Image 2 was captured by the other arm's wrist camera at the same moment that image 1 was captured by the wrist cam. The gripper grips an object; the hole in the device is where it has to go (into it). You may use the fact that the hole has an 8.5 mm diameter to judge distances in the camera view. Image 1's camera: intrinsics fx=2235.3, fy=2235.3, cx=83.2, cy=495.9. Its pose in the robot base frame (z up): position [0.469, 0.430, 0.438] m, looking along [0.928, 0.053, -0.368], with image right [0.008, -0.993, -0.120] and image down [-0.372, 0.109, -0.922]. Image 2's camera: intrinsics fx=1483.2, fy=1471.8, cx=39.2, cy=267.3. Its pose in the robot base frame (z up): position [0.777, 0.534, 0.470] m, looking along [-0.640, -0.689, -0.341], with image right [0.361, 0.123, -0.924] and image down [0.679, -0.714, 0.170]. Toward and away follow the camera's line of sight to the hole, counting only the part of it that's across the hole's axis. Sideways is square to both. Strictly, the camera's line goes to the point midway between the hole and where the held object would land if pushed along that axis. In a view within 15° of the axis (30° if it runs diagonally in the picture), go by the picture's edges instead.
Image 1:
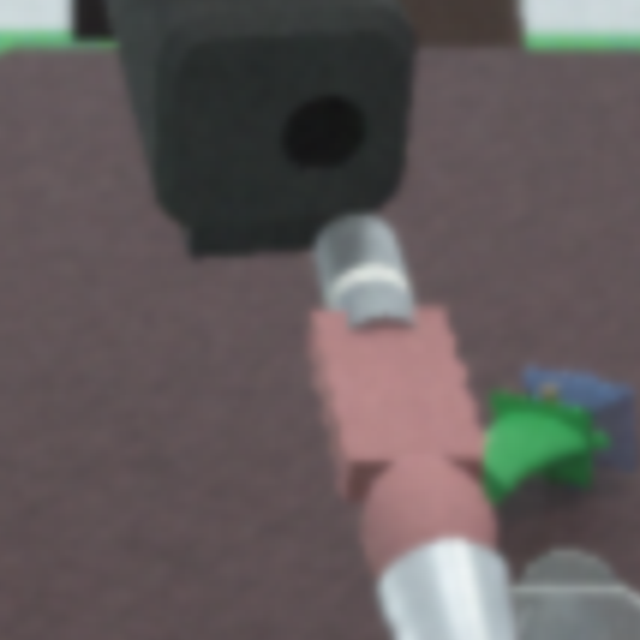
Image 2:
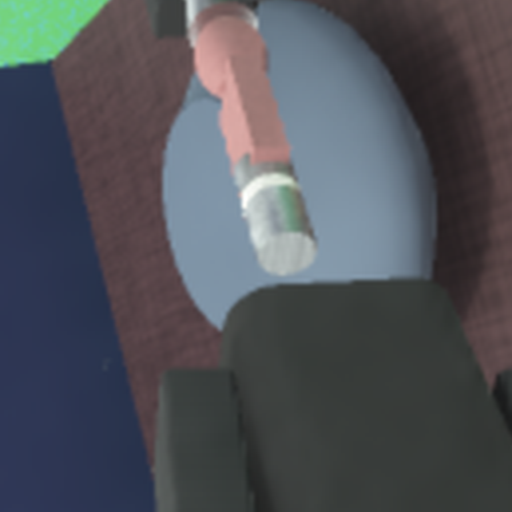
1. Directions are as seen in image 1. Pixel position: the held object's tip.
(354, 248)
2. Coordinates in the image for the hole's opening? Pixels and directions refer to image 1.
(324, 135)
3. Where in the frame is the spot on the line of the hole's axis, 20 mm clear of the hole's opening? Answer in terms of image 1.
(365, 241)
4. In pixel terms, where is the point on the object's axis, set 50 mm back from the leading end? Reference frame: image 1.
(447, 606)
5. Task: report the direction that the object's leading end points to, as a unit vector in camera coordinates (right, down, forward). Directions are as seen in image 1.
[-0.05, -0.63, 0.78]
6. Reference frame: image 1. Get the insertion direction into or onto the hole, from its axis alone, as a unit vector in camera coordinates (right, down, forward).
[-0.11, -0.62, 0.78]
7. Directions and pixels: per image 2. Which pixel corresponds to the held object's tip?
(287, 253)
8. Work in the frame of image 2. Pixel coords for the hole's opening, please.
(329, 384)
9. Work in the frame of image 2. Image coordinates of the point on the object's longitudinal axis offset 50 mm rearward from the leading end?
(221, 25)
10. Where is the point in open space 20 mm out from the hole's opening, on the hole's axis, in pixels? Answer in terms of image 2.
(292, 271)
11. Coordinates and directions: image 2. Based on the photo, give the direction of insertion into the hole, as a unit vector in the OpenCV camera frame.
[0.08, 0.64, -0.77]
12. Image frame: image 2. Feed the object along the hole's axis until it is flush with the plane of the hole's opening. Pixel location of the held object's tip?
(327, 375)
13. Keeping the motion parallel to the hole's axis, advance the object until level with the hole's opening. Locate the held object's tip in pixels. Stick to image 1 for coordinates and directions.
(311, 133)
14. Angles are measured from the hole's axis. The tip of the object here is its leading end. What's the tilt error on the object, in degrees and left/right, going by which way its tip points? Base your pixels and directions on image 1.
3° right
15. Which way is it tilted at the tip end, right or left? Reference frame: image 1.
right
